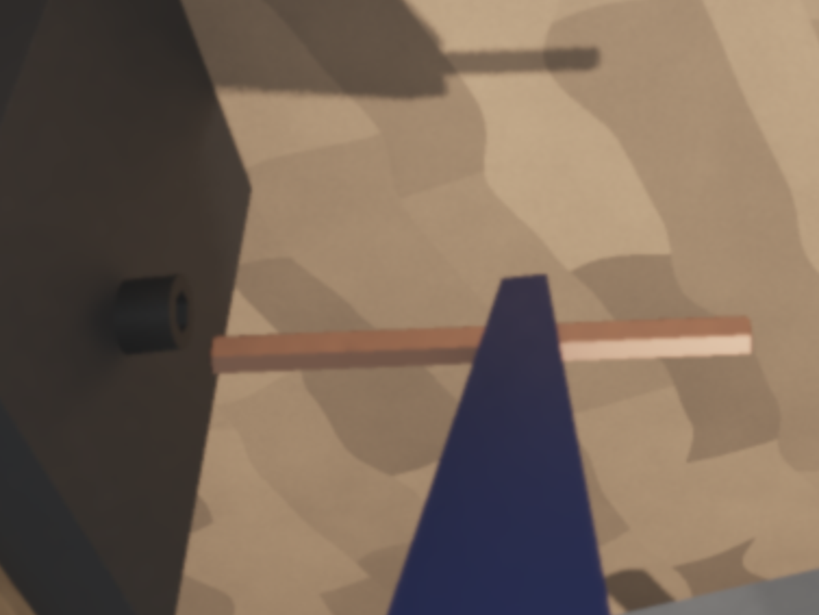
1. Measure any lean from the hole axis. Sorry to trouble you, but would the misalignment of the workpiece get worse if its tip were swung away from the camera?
No
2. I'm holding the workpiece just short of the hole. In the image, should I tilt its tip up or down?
Down
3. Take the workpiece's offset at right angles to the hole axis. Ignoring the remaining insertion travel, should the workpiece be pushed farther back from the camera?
Yes.
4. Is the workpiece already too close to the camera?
Yes
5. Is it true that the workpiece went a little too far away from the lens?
No
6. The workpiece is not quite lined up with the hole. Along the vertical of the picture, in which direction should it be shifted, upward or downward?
Upward
